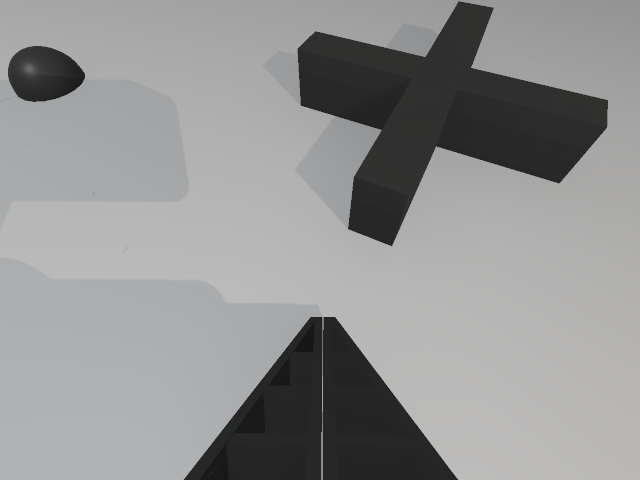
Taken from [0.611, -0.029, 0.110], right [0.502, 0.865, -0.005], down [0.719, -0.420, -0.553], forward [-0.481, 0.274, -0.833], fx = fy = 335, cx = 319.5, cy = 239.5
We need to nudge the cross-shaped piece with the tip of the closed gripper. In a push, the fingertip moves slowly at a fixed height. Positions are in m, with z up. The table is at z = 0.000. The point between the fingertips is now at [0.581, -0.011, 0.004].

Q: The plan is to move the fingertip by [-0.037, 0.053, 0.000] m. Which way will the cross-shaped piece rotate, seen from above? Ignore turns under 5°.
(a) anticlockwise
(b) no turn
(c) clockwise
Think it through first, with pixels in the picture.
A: The push goes from [322, 330] to [388, 192].
In the picture, it goes mostly up.
The center of mass is at [430, 103]. Projected to the push's height, it's at [425, 122].
The push's line passes through the center of mass.
Pushing up, through the center of mass, slides it with almost no turn.
Answer: b
